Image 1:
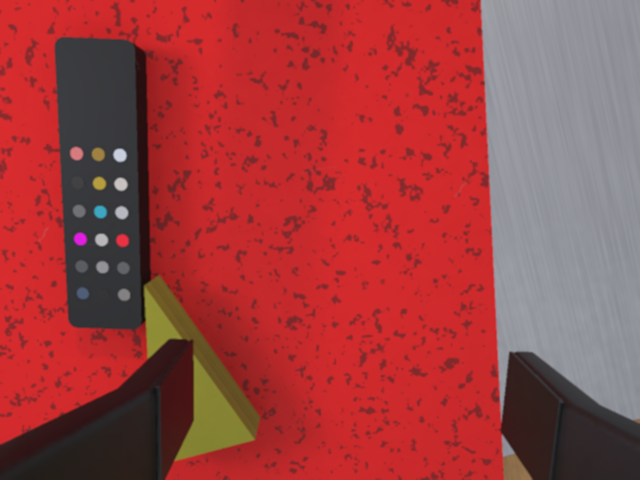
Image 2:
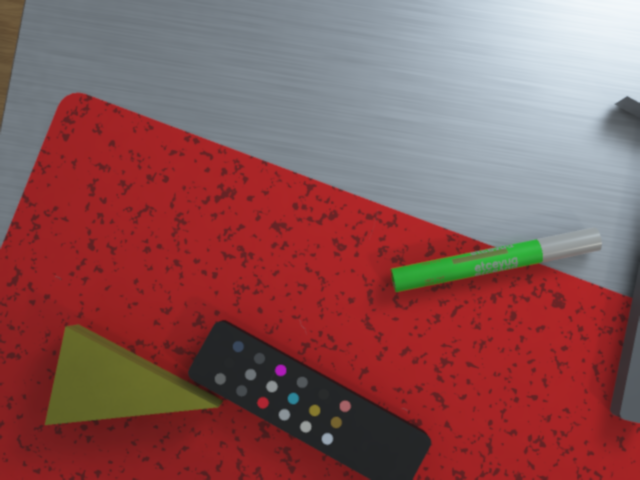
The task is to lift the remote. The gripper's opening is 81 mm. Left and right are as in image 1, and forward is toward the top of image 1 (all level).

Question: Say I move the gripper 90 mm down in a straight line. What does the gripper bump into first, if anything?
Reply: Nothing
